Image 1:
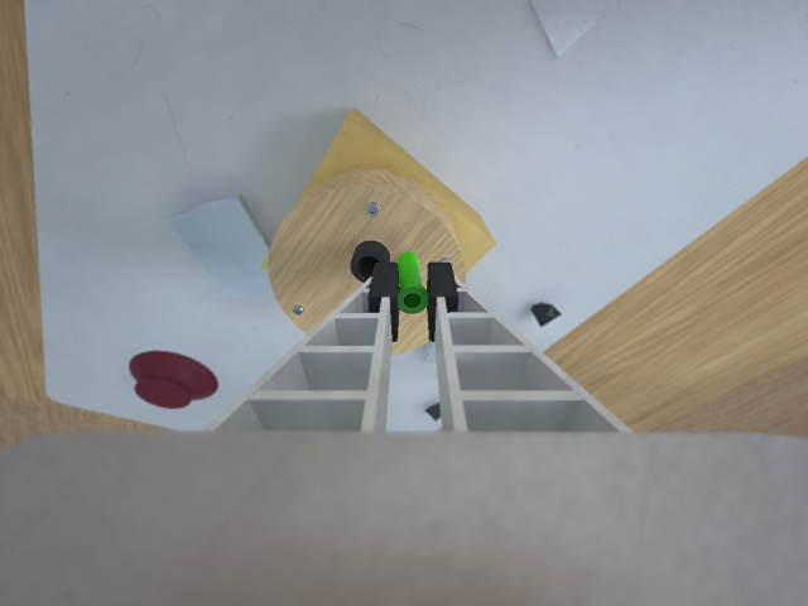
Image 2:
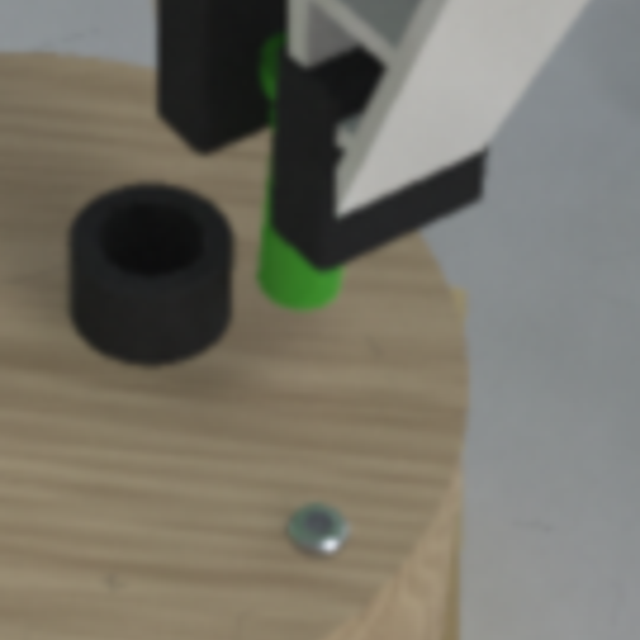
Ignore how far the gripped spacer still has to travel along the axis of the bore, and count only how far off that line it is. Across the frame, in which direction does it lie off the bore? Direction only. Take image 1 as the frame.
right

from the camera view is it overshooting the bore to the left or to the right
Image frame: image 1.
to the right

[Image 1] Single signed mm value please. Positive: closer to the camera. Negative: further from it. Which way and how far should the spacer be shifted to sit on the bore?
-7.9

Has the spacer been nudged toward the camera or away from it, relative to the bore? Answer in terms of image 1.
Toward it

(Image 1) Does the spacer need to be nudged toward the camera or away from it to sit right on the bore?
Away from it

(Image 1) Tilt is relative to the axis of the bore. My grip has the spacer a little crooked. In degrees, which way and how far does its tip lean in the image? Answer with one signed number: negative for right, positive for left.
3°

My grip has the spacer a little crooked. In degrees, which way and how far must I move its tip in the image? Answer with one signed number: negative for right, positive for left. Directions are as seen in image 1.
-3°

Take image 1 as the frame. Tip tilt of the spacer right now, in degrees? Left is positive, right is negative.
+3°
